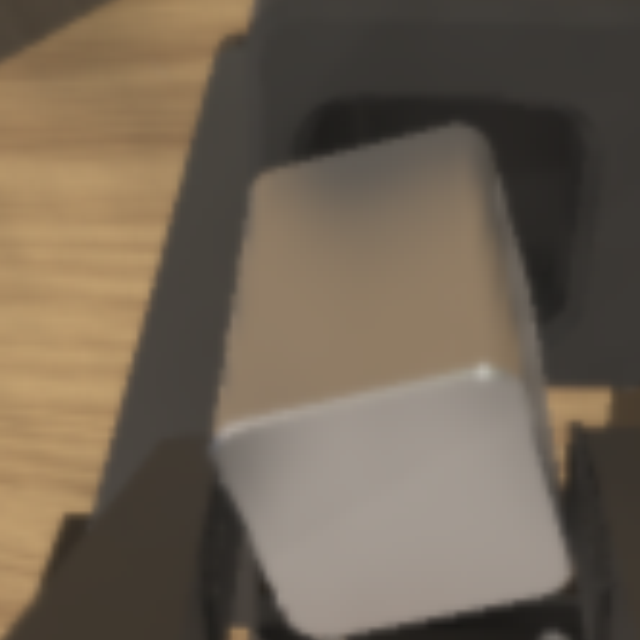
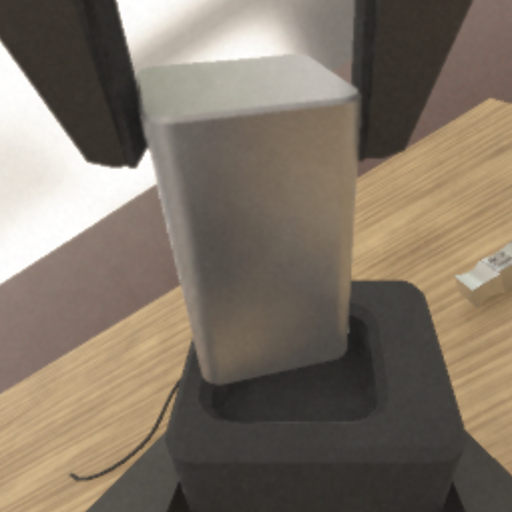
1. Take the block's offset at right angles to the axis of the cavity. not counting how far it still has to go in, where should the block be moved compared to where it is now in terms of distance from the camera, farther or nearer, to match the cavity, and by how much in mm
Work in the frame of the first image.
farther, 2 mm

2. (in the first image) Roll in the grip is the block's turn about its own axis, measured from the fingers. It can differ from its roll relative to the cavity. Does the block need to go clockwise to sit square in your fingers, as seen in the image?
Yes

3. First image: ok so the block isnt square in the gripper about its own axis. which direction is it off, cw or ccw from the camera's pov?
ccw

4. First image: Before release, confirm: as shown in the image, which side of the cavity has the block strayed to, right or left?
Left

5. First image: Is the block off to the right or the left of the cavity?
It's off to the left.

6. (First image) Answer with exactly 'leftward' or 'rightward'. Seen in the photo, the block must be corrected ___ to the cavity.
rightward

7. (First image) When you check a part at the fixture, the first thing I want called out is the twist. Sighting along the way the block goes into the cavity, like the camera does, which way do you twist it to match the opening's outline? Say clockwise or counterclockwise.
clockwise

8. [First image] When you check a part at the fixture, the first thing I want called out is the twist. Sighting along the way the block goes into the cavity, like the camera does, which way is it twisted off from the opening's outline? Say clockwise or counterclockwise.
counterclockwise

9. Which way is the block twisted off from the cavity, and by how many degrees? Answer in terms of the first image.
Counterclockwise, 17.3°
